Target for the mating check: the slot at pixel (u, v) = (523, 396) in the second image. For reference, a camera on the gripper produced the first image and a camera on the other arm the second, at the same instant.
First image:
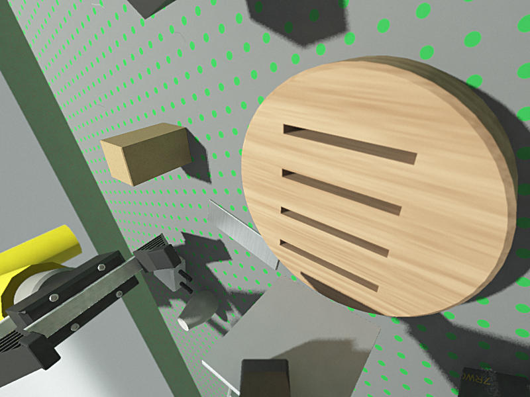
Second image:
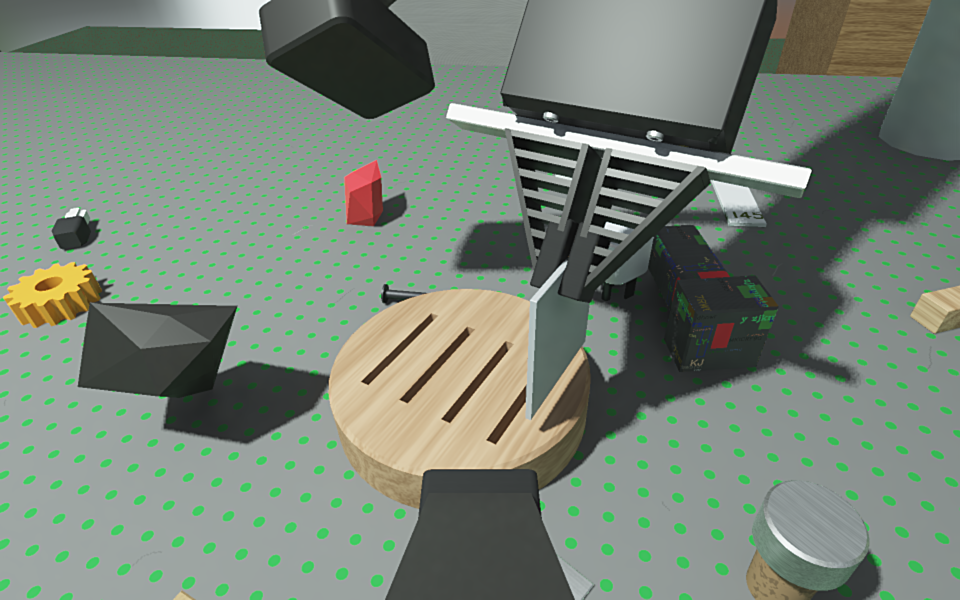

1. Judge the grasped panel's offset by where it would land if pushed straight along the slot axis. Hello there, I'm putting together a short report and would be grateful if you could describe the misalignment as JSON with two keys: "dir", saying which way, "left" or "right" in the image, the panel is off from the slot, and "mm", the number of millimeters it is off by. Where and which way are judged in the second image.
{"dir": "right", "mm": 12.9}

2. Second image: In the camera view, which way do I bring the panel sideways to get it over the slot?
To the left

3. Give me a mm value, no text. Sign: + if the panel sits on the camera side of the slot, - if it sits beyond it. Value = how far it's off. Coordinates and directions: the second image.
-2.5

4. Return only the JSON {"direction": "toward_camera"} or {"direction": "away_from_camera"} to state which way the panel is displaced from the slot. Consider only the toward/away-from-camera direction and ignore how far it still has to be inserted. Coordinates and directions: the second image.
{"direction": "away_from_camera"}

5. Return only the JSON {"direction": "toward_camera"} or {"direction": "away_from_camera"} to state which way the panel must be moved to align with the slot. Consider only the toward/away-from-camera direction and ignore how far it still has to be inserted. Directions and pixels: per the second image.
{"direction": "toward_camera"}
